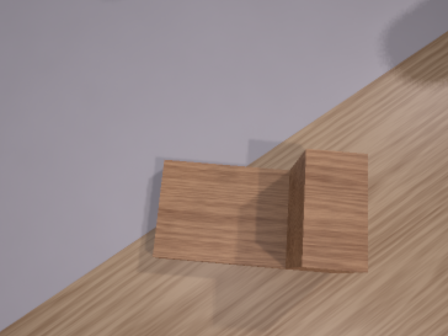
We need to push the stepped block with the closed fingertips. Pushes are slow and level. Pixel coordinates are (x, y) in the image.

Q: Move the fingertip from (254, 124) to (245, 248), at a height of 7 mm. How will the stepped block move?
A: It slides, and turns counterclockwise by about 50° (seen from above).
